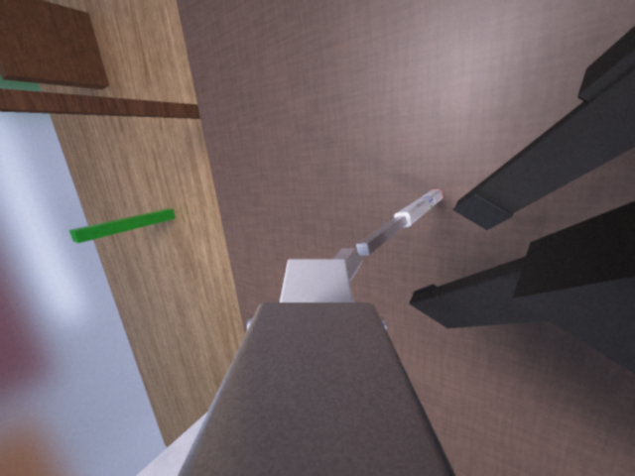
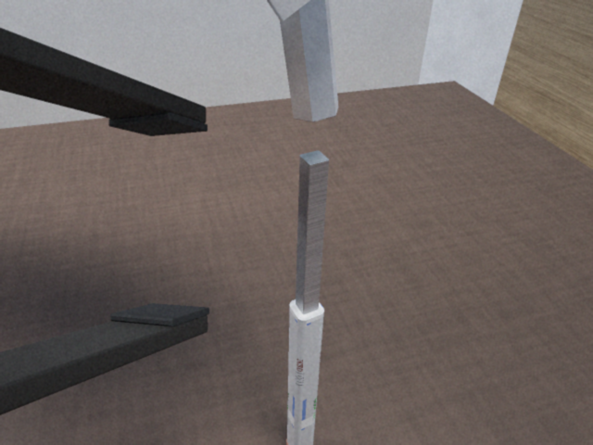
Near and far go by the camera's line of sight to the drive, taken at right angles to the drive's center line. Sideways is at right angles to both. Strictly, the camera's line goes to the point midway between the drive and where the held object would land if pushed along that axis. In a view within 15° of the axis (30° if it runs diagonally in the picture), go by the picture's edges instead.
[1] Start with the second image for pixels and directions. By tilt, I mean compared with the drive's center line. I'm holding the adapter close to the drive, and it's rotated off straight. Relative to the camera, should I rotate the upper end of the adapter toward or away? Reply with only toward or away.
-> toward
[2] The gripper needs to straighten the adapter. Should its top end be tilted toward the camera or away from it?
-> toward
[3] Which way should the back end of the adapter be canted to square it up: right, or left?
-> It should be canted right.
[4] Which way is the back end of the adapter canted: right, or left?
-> It's canted left.
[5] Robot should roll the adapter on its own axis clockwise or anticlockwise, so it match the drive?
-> anticlockwise
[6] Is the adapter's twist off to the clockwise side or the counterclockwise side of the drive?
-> clockwise
